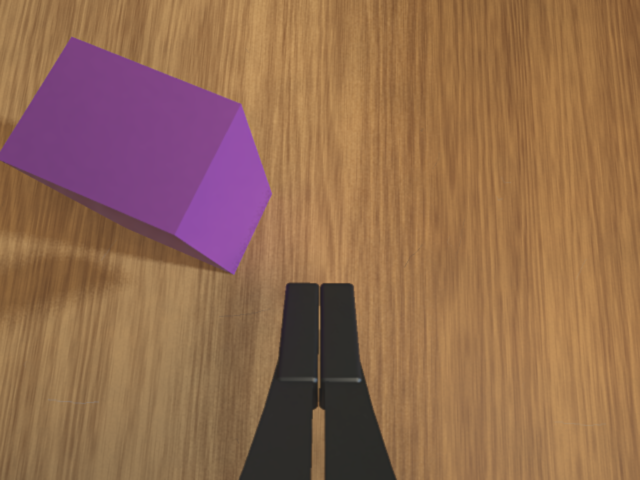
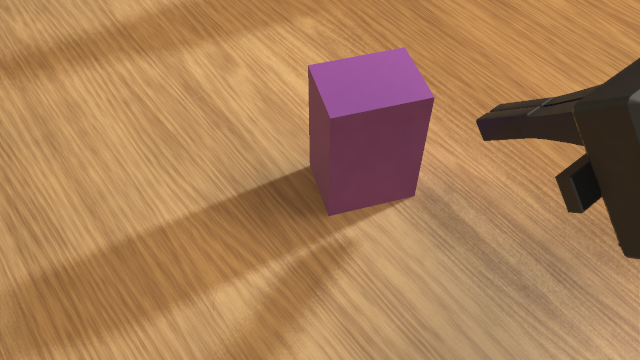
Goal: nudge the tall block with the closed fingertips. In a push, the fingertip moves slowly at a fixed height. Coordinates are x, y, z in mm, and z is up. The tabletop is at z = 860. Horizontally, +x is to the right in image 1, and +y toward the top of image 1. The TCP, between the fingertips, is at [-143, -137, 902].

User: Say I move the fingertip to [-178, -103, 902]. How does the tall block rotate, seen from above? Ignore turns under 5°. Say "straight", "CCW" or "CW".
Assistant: CCW

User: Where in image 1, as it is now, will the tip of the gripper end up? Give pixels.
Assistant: [202, 179]
